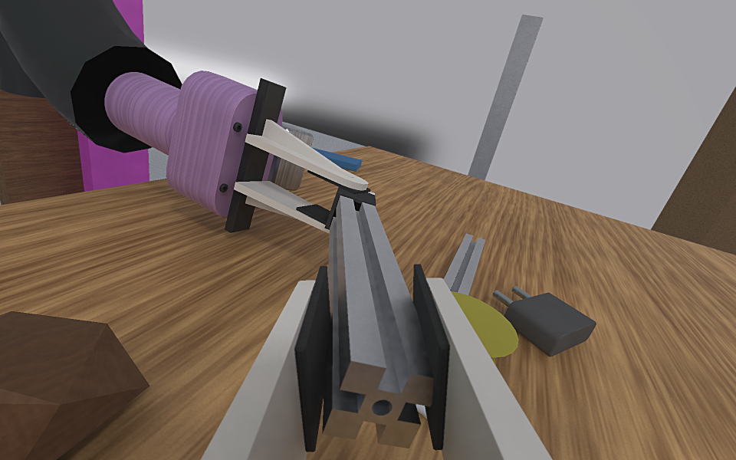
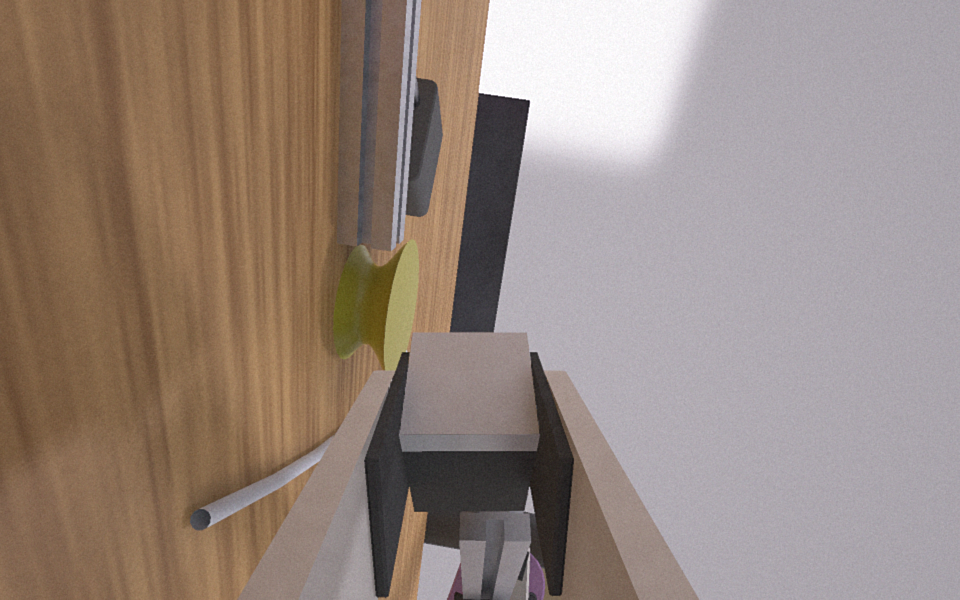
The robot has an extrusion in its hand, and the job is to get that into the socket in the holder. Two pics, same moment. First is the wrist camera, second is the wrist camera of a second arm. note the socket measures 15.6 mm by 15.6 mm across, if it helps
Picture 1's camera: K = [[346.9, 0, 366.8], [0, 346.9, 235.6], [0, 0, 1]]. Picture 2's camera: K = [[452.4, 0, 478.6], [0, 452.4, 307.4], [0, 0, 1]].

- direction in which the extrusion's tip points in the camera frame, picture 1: [-0.09, -0.36, 0.93]
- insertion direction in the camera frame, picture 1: [0.00, -0.33, 0.94]
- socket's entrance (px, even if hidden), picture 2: (469,461)
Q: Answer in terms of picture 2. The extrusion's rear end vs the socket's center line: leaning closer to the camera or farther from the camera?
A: farther
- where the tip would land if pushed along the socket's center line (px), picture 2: (498,461)
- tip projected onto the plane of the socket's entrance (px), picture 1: (353,206)
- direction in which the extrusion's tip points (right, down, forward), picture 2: [0.01, -0.66, -0.75]
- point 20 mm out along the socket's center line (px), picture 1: (347,230)
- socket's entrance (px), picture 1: (349,216)
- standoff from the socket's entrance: 0.0190 m
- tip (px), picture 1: (352,217)
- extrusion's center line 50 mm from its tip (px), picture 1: (360,271)
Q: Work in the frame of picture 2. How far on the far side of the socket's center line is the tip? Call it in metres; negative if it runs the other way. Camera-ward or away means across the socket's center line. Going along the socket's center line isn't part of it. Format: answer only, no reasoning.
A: 0.0004
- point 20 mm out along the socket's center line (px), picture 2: (469,505)
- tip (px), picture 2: (494,503)
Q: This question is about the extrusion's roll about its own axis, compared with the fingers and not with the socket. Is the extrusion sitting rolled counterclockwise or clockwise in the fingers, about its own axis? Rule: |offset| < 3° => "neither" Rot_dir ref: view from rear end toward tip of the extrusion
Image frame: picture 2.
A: clockwise
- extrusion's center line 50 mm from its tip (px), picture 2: (488,558)
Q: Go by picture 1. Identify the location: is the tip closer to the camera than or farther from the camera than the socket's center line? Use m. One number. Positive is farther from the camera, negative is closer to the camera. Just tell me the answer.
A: -0.0055
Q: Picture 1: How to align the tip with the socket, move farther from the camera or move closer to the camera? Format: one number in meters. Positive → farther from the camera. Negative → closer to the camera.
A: 0.0055
